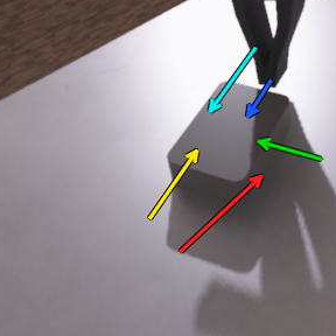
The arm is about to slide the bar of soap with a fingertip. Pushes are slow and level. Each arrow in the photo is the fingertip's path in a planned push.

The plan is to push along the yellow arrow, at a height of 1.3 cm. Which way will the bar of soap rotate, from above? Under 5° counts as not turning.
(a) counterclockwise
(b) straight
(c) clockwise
c
